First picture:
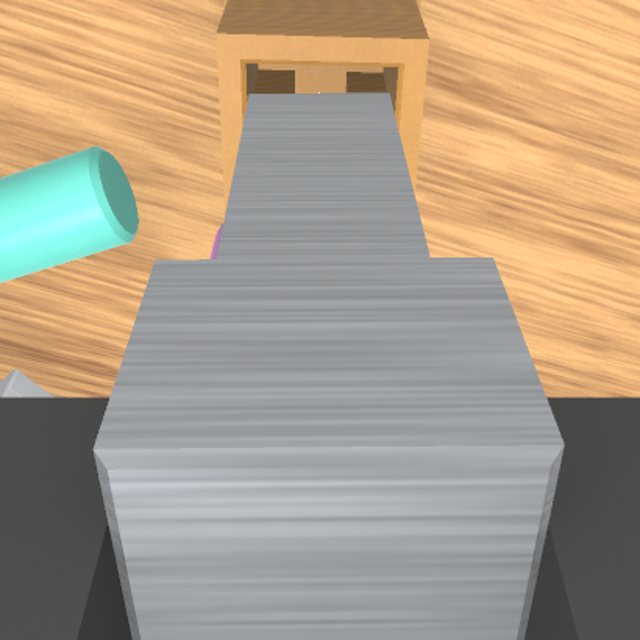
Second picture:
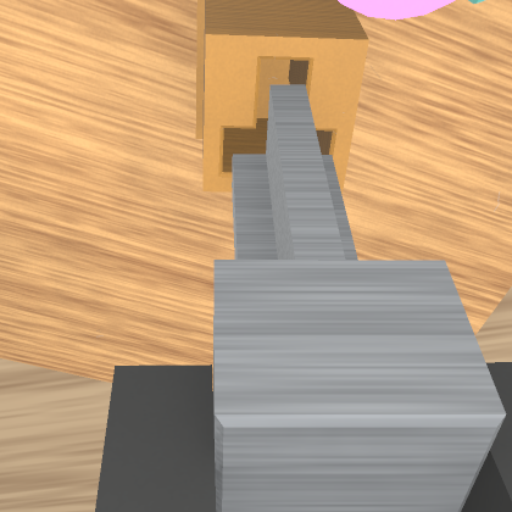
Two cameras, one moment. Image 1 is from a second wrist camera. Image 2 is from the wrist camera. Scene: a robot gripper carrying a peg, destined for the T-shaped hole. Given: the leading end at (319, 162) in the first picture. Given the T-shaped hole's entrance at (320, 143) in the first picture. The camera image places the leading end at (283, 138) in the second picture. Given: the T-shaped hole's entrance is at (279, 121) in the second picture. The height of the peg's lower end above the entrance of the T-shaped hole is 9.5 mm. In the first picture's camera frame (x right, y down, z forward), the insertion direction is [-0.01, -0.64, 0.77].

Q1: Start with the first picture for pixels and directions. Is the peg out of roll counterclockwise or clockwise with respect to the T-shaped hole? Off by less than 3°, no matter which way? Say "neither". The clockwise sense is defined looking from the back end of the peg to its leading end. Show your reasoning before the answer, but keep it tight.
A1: Across its leading end, its midline runs from (253, 163) to (386, 162)
Matched to the T-shaped hole, that would run from (252, 161) to (386, 164)
So it's rolled about 2° counterclockwise
Answer: neither

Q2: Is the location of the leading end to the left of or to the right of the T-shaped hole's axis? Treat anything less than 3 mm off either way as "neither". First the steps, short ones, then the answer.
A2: Leading end at (319, 162), T-shaped hole at (320, 143)
Gap along the axis ≈ 9.5 mm
Pushed straight in, it lands at (319, 143)
Its miss has a component of 0.9 px left
Scale that way ≈ 5.49 px/mm
Offset = 0.9 / 5.49 = 0.2 mm
Answer: neither

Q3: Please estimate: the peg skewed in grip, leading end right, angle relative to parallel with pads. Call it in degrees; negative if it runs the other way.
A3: -1

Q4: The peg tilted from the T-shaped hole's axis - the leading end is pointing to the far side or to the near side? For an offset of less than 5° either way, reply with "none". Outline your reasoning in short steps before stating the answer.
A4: Leading end at (319, 162)
50 mm back along its center line: (322, 298)
If it were straight, that would be at (319, 310)
The difference has a component of 11.9 px to the near side
At about 6.83 px/mm, that's 11.9 / 6.83 = 1.7 mm
Its back end leans asin(1.7 / 50) = 2° that way, so its leading end points to the far side
Answer: none
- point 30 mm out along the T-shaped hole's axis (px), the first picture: (320, 213)
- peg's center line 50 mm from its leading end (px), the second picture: (303, 264)
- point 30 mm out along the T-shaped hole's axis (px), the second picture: (290, 179)
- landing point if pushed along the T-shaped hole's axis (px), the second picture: (280, 121)

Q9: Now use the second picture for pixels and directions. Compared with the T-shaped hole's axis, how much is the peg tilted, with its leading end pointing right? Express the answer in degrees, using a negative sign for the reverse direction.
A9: 1

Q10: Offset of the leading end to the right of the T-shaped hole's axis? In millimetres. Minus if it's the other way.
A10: 0.2
